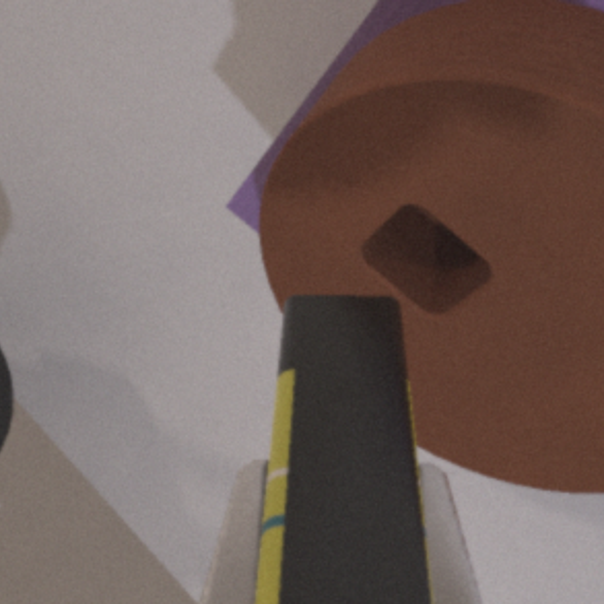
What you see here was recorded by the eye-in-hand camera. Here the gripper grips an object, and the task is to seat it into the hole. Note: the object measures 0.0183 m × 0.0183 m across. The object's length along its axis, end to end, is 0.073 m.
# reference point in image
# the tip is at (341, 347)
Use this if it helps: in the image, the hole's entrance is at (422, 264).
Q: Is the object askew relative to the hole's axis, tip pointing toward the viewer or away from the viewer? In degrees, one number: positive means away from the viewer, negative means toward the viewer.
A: 30.0

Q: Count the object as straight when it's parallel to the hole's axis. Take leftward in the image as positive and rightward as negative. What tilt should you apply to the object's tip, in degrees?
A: -15.0°

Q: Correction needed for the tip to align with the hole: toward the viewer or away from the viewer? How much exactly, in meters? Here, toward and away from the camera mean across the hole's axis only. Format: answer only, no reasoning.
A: Away, 0.0200 m

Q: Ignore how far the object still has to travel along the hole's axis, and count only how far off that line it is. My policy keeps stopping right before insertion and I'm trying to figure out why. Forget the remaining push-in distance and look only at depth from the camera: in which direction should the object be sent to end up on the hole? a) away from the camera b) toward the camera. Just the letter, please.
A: a

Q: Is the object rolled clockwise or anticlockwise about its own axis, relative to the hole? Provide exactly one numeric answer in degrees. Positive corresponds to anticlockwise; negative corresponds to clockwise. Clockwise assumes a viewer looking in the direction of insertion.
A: 35.0

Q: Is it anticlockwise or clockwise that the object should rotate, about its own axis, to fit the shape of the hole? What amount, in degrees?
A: Clockwise, 35.0°
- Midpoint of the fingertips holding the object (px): (341, 469)
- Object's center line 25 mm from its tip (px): (341, 430)
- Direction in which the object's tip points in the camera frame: [0.03, -0.58, 0.81]
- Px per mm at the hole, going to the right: 5.1
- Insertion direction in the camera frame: [0.45, -0.76, 0.46]

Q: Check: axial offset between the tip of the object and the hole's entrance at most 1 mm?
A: No
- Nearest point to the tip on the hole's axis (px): (329, 418)
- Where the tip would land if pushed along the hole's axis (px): (441, 185)
